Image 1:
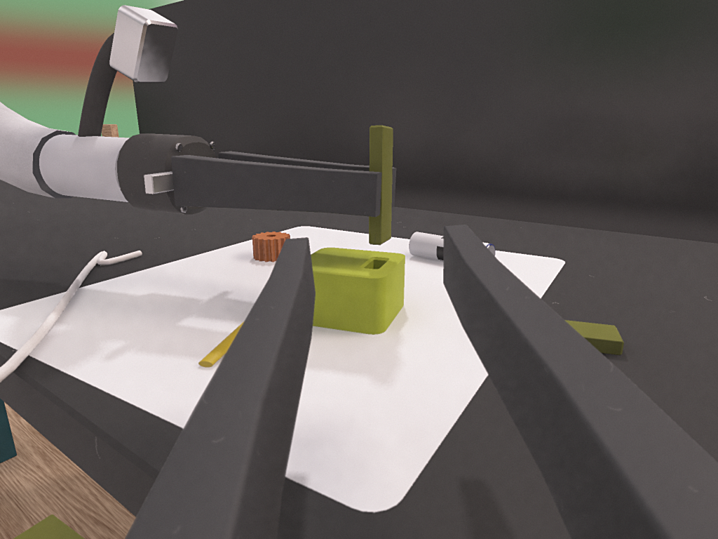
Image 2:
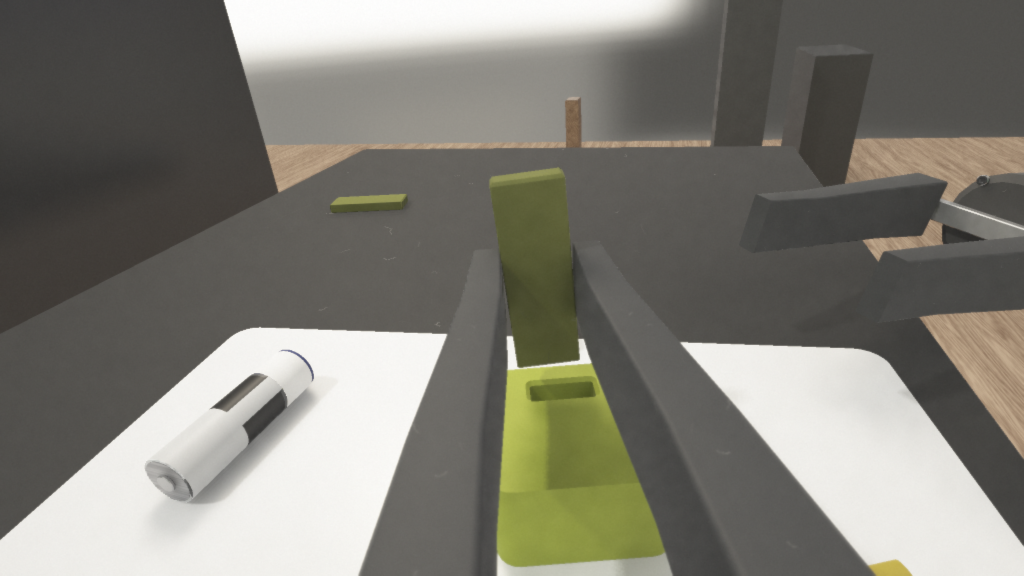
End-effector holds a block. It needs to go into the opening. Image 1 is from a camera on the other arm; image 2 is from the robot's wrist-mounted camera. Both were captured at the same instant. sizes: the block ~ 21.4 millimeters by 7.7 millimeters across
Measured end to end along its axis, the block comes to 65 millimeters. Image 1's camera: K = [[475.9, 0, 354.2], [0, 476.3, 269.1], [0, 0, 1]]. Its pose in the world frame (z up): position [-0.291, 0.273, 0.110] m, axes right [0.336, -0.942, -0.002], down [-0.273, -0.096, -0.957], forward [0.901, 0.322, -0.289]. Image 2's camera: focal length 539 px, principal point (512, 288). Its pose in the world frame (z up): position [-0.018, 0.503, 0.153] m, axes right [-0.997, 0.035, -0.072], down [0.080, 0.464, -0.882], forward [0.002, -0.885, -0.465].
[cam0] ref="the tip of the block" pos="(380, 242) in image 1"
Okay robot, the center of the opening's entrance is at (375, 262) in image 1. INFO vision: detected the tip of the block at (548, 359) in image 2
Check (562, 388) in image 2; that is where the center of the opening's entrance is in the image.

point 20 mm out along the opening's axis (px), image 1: (375, 229)
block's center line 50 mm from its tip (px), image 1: (381, 154)
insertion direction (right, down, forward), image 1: [0.00, 0.96, 0.29]
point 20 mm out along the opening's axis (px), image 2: (560, 340)
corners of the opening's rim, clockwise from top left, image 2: (529, 383), (592, 378), (596, 393), (530, 399)
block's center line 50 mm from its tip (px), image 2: (532, 225)
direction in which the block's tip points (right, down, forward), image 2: [0.13, 0.87, 0.48]
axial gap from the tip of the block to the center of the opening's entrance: 11.6 mm
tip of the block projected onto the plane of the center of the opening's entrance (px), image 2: (549, 386)
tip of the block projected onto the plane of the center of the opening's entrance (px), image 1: (379, 261)
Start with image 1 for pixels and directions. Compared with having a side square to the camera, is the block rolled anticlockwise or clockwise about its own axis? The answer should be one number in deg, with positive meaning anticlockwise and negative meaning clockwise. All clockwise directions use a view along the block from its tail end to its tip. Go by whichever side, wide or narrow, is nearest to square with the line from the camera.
-17
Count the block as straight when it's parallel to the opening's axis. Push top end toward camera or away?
toward
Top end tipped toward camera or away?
away
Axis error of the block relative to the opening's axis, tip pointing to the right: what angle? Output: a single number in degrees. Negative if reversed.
0
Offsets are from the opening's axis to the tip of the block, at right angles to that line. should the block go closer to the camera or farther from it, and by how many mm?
closer to the camera, 3.7 mm
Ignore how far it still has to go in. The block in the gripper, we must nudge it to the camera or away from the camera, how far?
To the camera, 3.7 mm.
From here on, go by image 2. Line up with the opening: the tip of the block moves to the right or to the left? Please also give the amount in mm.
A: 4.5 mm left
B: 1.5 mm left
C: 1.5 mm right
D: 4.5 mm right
D
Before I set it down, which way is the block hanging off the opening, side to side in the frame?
Left
